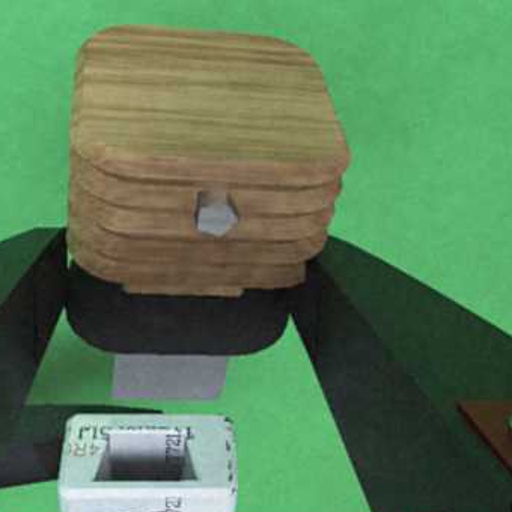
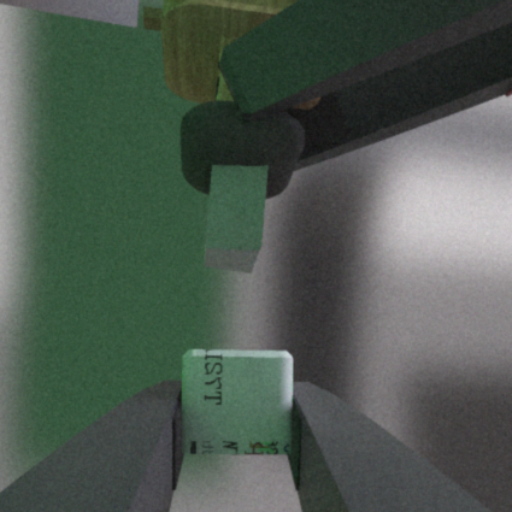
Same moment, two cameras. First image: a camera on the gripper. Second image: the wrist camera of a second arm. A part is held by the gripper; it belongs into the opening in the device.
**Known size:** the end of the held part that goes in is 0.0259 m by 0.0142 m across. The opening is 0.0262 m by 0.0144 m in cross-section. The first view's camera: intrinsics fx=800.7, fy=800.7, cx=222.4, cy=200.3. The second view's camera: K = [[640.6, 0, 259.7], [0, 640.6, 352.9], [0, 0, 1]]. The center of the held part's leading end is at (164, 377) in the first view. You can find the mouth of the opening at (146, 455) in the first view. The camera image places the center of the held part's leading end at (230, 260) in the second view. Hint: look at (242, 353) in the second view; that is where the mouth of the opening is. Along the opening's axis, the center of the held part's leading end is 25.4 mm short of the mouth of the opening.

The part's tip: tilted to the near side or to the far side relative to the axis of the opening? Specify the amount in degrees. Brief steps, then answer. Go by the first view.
If it were straight, the part would be seen about 42° from end-on
It's seen about 38° from end-on
Its tail end leans 42 - 38 = 4° to the near side, so its tip points to the far side
=> far side, 4 deg

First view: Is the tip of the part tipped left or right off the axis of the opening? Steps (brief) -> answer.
Tip at (164, 377)
50 mm back along its center line: (188, 224)
If it were straight, that would be at (169, 213)
The difference has a component of 19.1 px right
At about 4.85 px/mm, that's 19.1 / 4.85 = 3.9 mm
Its tail end leans asin(3.9 / 50) = 4° that way, so its tip points left
=> left

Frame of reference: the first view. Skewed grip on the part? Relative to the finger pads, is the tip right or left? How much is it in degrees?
left, 6 deg

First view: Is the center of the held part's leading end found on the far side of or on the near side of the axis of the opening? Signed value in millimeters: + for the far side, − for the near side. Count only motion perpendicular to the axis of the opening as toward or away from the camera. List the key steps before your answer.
The first view: tip at (164, 377), opening at (146, 455)
The second view: tip at (230, 260), opening at (242, 353)
Let g be the gap along the axis, d the offset away from the first view's camera, and s the offset to the right in the first view
s ≈ 4.2 mm
In the first view it looks 18.0 mm out along the axis: 0.59 g + 0.8 d - 0.01 s = 18.0
In the second view it looks 25.2 mm out along the axis: 1.0 g - 0.04 s = 25.2
Solving: g = 25.4 mm, d = 3.8 mm
=> 3.8

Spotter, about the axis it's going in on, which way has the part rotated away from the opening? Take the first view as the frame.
Counterclockwise

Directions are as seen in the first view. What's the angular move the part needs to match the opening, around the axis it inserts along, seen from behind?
3 degrees clockwise

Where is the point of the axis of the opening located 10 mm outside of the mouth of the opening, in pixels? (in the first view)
(146, 430)

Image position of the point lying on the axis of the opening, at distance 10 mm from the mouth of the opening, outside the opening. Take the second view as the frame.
(243, 315)

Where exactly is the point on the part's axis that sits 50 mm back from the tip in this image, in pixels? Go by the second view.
(245, 86)

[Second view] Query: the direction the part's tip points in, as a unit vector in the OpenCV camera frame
[-0.08, 0.99, -0.12]

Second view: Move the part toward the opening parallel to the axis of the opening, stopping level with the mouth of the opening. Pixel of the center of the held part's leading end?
(228, 353)

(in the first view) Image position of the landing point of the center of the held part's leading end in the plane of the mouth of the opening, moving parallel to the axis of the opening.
(162, 443)

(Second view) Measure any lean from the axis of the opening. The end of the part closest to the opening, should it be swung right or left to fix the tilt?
It should be swung right.

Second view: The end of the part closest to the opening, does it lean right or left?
It leans left.
